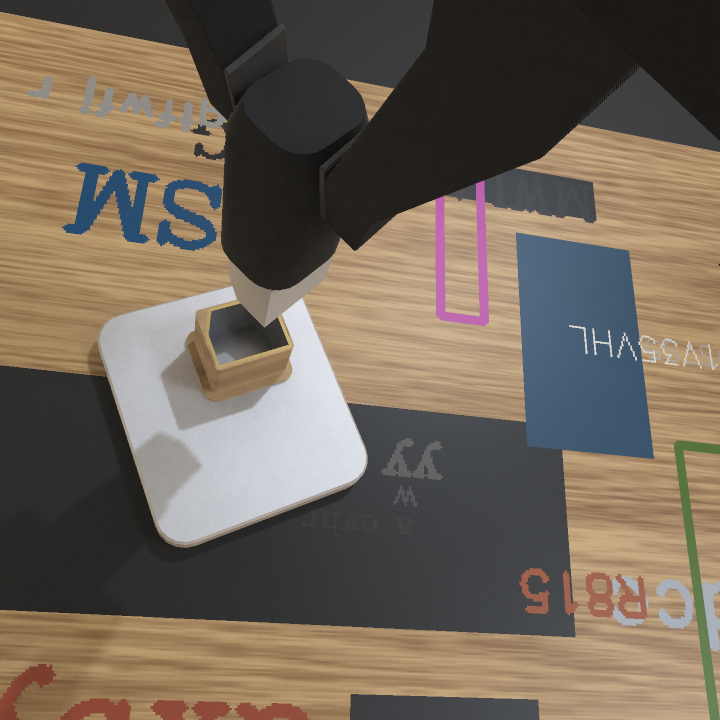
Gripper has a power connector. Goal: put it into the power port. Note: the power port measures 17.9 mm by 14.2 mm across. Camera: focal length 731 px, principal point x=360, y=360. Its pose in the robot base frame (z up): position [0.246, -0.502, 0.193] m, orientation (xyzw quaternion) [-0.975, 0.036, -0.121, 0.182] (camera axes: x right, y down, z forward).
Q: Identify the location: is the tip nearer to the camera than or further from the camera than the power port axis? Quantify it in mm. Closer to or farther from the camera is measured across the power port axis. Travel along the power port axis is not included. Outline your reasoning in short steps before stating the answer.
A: Tip at x=272, y=280, power port at x=245, y=329
Gap along the axis ≈ 32.2 mm
Pushed straight in, it lands at x=257, y=341
Its miss has a component of 8.4 px nearer to the camera
Scale that way ≈ 3.69 px/mm
Offset = 8.4 / 3.69 = 2.3 mm
Final answer: nearer, 2.3 mm
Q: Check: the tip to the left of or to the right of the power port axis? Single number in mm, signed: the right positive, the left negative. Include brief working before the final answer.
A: Tip at x=272, y=280, power port at x=245, y=329
Gap along the axis ≈ 32.2 mm
Pushed straight in, it lands at x=257, y=341
Its miss has a component of 15.0 px to the right
Scale that way ≈ 4.08 px/mm
Offset = 15.0 / 4.08 = 3.7 mm
Final answer: 3.7
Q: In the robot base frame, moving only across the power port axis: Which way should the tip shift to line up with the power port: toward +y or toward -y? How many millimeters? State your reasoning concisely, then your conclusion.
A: Move to the right ≈ -3.7 mm, along [0.97, -0.26, 0.00]
Move further from the camera ≈ 2.3 mm, along [0.26, 0.97, 0.00]
y: -3.7 × -0.26 + 2.3 × 0.97 = 3.2 mm
Final answer: +y, 3.2 mm
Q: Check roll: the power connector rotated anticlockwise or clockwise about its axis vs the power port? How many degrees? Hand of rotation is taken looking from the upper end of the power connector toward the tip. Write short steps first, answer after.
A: Across its tip, its midline runs from x=250, y=258 to x=295, y=303
Matched to the power port, that would run from x=261, y=253 to x=284, y=309
So it's rolled about 22° anticlockwise
Final answer: anticlockwise, 22°
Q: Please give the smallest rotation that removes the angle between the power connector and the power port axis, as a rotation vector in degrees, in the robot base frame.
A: [1, 1, 0]
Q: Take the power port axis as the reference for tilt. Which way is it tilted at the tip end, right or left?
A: right
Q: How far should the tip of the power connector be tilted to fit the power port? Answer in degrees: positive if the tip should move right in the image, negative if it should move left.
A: -2°
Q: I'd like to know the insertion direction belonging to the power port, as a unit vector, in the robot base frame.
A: [0.00, 0.00, -1.00]
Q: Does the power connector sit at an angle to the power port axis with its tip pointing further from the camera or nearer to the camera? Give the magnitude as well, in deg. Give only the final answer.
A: 0°
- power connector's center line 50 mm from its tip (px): x=302, y=117
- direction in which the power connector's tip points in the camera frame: [-0.20, 0.38, 0.90]
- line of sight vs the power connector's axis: 29°
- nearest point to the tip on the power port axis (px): x=257, y=267
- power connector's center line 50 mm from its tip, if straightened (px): x=312, y=122
